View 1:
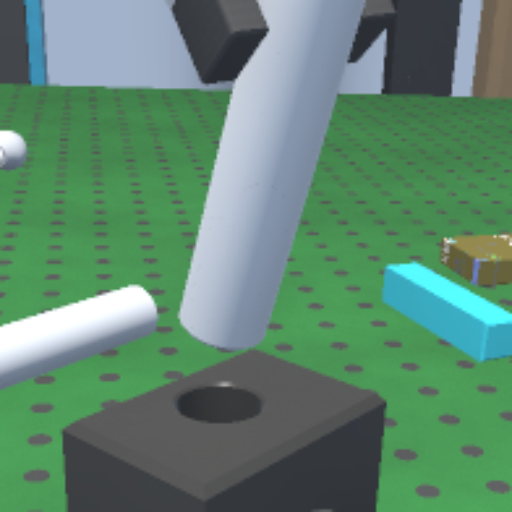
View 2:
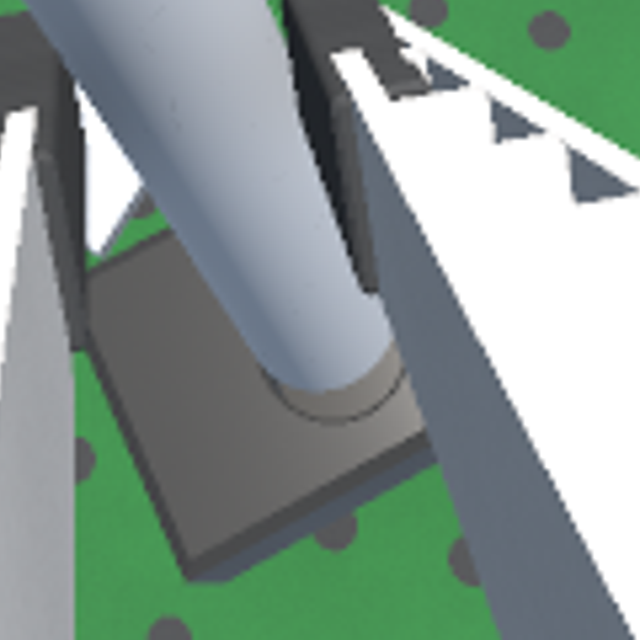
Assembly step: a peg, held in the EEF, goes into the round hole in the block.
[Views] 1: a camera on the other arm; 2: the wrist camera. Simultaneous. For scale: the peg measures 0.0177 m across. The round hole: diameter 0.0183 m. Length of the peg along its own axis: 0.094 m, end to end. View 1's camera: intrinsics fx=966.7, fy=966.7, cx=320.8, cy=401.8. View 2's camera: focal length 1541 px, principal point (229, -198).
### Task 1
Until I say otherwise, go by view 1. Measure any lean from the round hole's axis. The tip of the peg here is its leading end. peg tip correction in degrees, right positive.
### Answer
12
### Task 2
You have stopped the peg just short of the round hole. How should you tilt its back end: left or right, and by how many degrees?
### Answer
Left, 12°
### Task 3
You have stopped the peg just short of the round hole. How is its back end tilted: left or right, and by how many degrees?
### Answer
Right, 12°
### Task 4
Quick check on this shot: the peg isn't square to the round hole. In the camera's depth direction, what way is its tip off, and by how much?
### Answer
Away from the camera, 10°
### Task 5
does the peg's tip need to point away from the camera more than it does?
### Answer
no
